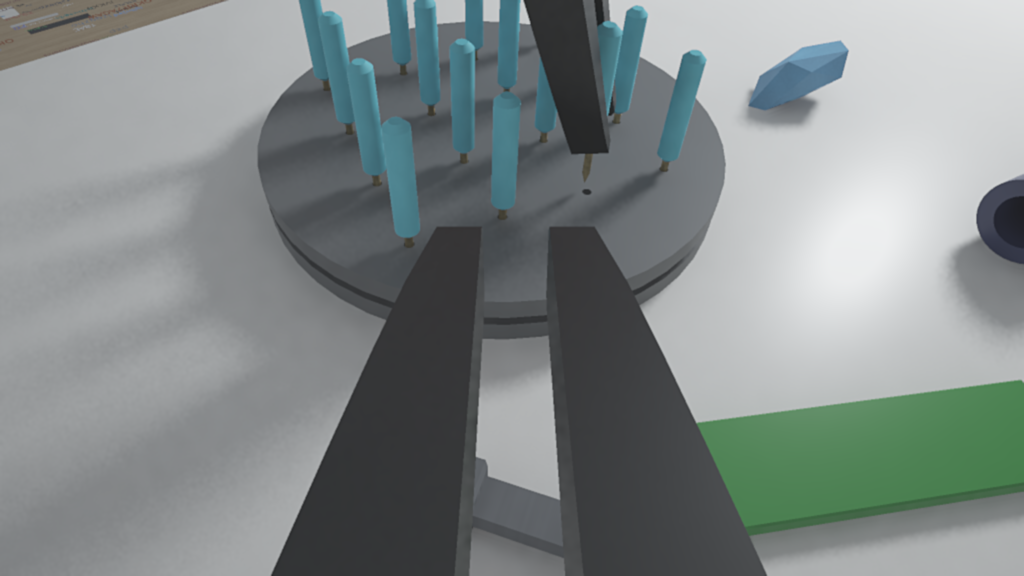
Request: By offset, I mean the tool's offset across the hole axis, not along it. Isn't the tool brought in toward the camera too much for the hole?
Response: No
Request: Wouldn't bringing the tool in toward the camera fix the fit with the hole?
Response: Yes
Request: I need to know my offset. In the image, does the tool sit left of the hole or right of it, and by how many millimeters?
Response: Left of it, 1 mm
